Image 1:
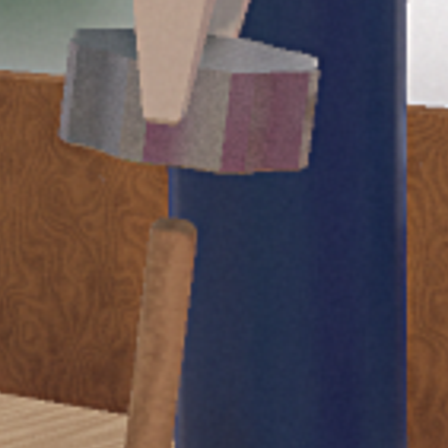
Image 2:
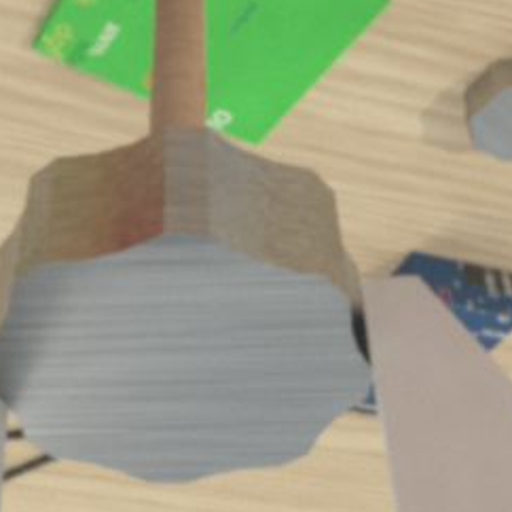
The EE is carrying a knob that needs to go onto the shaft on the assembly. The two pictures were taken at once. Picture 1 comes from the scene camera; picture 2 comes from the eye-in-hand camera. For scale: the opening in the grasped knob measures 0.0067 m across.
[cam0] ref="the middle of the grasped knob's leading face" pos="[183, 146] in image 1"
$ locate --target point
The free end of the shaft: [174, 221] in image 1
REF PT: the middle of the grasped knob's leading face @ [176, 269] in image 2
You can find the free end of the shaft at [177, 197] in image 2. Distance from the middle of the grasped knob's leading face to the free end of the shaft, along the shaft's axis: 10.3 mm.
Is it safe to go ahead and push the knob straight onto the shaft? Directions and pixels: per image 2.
Yes. It's lined up and straight, so guide it straight on.
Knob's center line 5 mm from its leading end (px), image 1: [188, 109]
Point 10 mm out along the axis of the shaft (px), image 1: [183, 148]
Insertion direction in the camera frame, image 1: [-0.12, 0.98, 0.18]
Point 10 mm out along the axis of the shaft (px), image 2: [176, 267]
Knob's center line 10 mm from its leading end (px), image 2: [175, 349]
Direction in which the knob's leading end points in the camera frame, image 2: [0.02, -0.75, 0.67]
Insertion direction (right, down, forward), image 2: [0.02, -0.75, 0.67]
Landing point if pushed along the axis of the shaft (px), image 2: [177, 197]
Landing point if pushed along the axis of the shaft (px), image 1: [174, 221]
